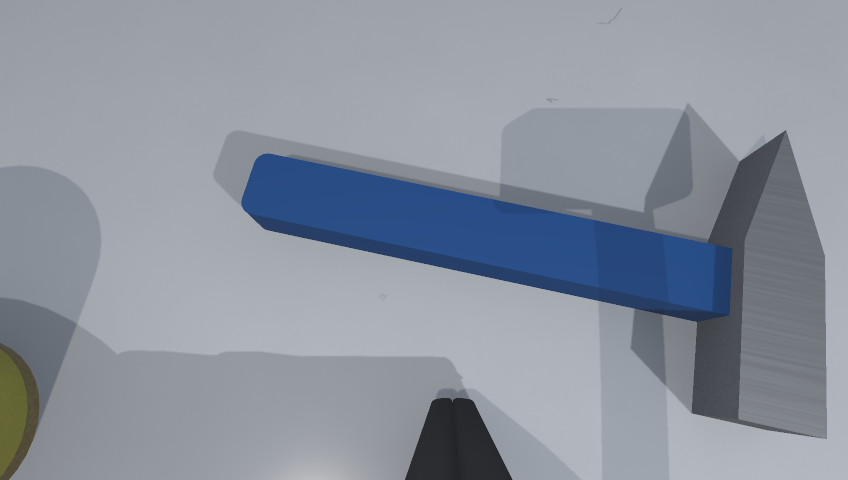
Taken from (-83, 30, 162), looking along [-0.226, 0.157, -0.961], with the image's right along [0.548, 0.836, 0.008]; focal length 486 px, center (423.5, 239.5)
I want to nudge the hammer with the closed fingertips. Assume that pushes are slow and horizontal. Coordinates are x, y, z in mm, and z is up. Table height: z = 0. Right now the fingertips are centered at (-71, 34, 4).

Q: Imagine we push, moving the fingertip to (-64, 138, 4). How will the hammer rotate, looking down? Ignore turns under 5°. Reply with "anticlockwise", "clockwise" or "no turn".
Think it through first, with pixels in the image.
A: The push goes from (452, 406) to (716, 245).
In the image, it goes mostly right.
The center of mass is at (728, 295). Projected to the push's height, it's at (714, 299).
The push's line passes above the center of mass.
Pushing right, above the center of mass, turns it clockwise.
Answer: clockwise
